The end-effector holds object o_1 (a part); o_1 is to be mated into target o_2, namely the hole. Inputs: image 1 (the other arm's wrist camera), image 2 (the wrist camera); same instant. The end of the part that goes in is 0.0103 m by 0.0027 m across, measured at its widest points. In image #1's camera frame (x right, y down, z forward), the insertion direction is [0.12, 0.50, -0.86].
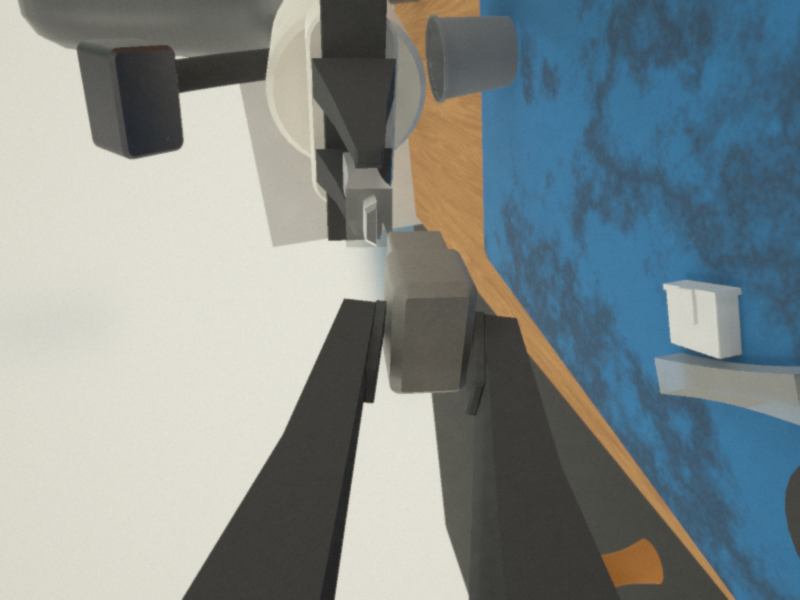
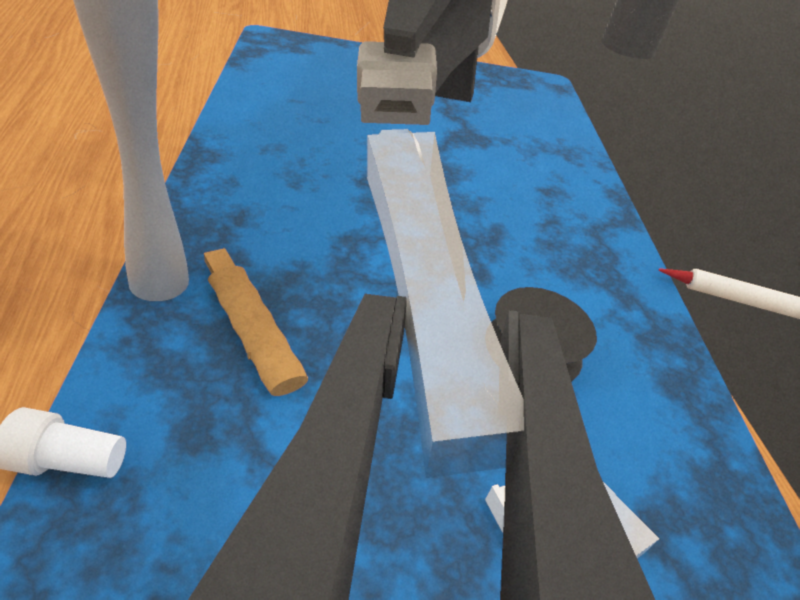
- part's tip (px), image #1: (371, 226)
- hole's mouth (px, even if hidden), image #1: (412, 274)
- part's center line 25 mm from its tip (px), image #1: (366, 203)
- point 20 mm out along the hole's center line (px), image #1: (399, 232)
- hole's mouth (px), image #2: (396, 106)
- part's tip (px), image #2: (394, 133)
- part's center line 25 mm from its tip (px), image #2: (413, 207)
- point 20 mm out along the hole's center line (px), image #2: (395, 150)
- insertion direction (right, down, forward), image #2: [0.01, -0.73, 0.68]
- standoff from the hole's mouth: 23 mm
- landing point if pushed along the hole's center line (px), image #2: (395, 84)
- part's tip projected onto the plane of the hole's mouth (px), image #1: (380, 273)

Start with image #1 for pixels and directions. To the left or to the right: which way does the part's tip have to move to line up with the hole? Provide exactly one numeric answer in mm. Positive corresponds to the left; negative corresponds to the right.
-6

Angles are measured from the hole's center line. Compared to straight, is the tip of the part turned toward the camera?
Yes

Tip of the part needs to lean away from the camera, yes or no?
Yes

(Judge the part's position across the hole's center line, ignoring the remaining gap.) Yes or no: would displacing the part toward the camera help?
No

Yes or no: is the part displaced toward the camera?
Yes
